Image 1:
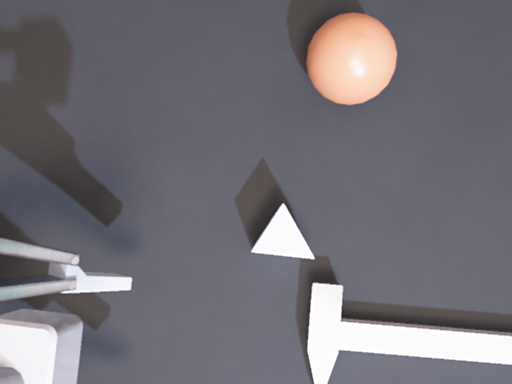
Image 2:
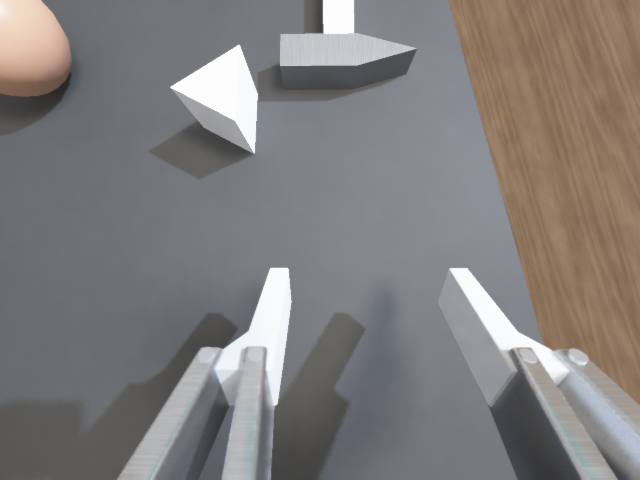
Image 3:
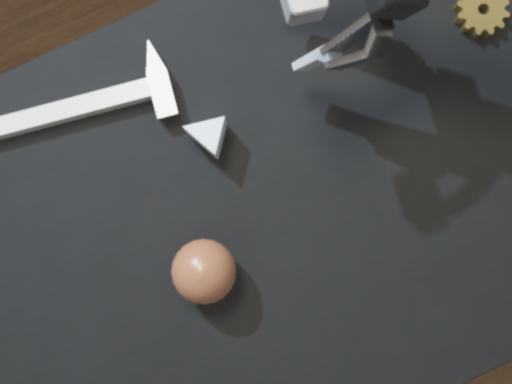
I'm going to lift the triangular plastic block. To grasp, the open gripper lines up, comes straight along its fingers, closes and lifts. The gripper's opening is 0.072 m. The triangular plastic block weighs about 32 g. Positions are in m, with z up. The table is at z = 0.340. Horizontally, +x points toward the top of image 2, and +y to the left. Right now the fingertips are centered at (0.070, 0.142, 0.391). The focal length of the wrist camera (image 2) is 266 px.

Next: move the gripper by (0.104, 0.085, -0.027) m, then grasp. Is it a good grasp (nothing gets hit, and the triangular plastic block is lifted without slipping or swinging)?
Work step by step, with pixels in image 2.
Open fingertips: (160, 113) and (276, 112)
Their height above the table: 0.024 m
Way in: clear.
The fingers overlap it by 0.024 m from their tips.
Width at the pads: 0.036 m
Once gripped, the pads press on it head-on.
Weight: about 32 g
Center of mass: (228, 106)
The pads can hold that.
Answer: Yes

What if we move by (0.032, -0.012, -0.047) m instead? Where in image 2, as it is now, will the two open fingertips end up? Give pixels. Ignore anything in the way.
(317, 233) and (427, 233)

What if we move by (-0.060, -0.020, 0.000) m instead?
(333, 423) and (496, 424)
